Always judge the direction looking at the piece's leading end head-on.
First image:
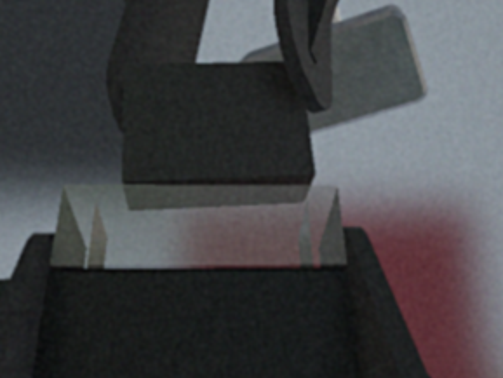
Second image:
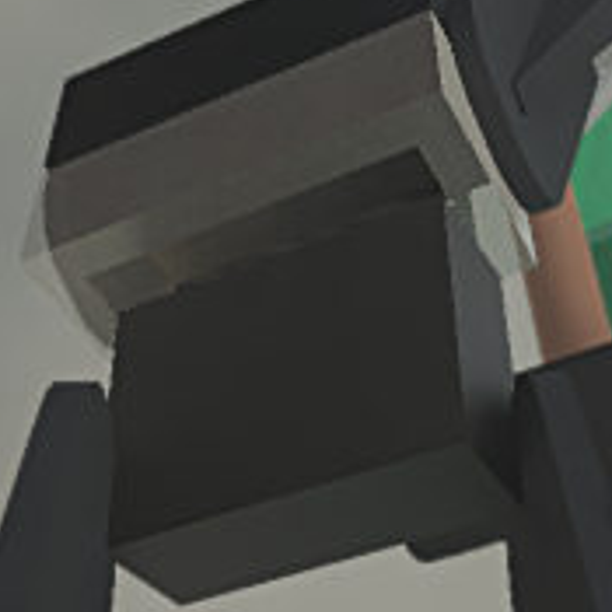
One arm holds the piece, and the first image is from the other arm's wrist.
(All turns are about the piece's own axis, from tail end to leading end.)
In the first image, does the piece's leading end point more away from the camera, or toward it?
Toward

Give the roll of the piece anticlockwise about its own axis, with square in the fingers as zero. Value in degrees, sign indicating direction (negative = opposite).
-28.6

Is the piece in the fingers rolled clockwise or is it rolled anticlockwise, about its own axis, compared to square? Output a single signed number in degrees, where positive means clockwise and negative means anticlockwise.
28.6
